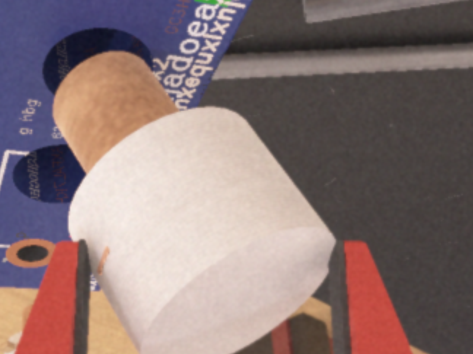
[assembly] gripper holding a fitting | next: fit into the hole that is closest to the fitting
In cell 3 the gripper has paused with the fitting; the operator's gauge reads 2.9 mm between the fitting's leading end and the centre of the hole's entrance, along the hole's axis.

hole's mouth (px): [98, 70]
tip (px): [100, 93]
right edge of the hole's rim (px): [153, 64]
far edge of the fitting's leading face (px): [105, 127]
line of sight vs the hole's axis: 46°
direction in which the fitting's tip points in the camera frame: [-0.48, -0.78, 0.41]
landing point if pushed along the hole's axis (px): [98, 80]
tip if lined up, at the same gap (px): [100, 84]
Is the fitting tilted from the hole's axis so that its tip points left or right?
left
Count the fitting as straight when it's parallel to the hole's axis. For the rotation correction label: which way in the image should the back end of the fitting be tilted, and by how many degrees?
Left, 20°
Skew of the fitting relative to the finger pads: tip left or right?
left
